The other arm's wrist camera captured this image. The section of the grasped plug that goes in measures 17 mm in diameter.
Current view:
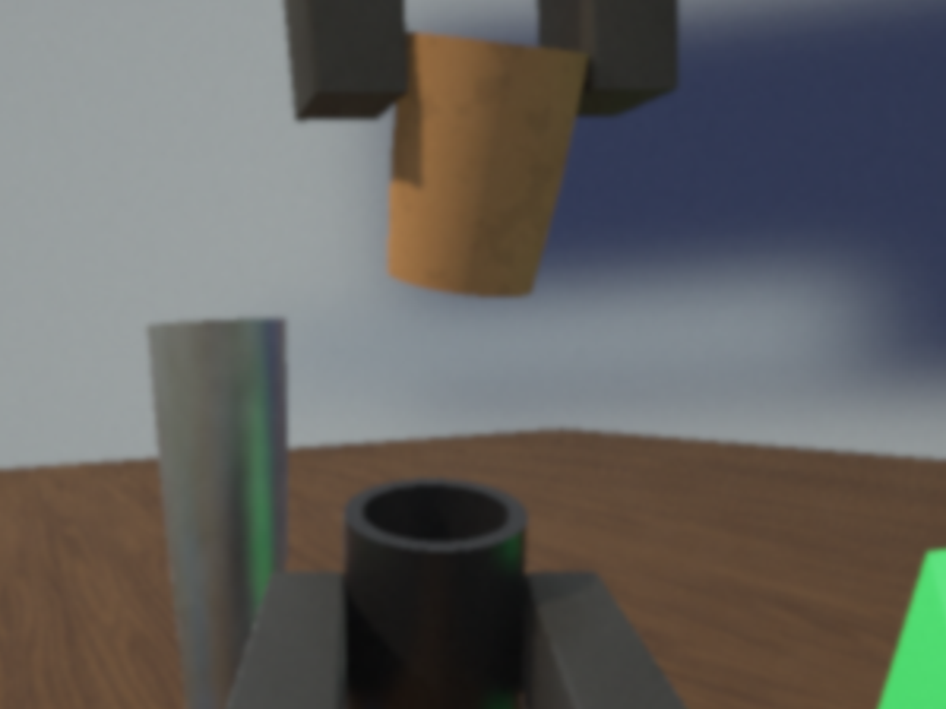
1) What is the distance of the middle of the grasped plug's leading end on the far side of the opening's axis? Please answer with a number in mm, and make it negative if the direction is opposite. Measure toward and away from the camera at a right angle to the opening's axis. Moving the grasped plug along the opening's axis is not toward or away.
-11.8
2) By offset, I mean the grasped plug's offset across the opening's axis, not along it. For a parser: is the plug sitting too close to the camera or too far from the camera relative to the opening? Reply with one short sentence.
It is too close to the camera.
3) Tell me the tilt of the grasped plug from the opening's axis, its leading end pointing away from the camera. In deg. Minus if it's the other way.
-1.4
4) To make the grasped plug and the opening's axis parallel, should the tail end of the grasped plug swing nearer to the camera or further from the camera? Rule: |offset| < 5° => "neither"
neither
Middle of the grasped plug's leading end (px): [459, 280]
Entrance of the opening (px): [435, 511]
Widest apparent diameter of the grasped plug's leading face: 146 px
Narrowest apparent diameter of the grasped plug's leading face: 26 px
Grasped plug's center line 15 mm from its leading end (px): [481, 130]
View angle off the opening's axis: 67.2°
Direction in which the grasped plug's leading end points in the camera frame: [-0.12, 0.97, 0.23]
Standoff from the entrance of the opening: 29.9 mm
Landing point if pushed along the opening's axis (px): [453, 555]
